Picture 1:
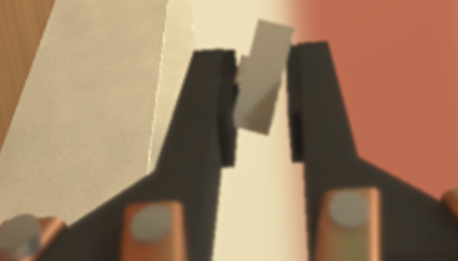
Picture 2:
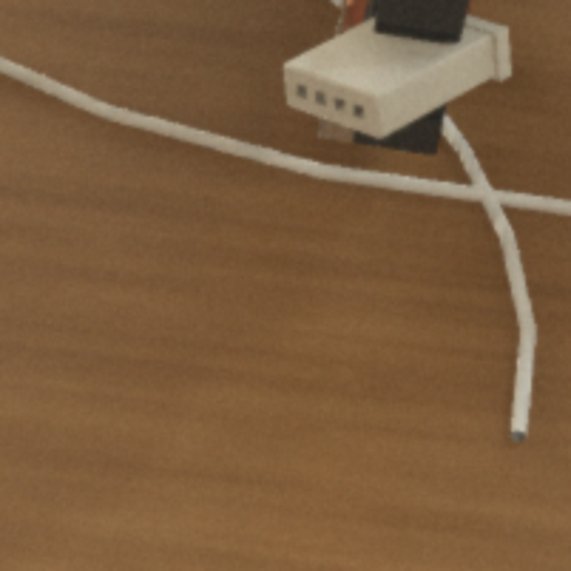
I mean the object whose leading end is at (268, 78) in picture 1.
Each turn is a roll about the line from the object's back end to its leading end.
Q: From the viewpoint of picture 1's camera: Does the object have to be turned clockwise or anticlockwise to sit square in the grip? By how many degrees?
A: 18 degrees anticlockwise

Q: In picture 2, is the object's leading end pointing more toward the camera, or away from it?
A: Toward

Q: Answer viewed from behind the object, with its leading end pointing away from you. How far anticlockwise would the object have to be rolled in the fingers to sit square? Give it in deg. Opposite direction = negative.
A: 18

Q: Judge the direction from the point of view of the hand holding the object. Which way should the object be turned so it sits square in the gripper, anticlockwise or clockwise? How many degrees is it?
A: 18 degrees anticlockwise
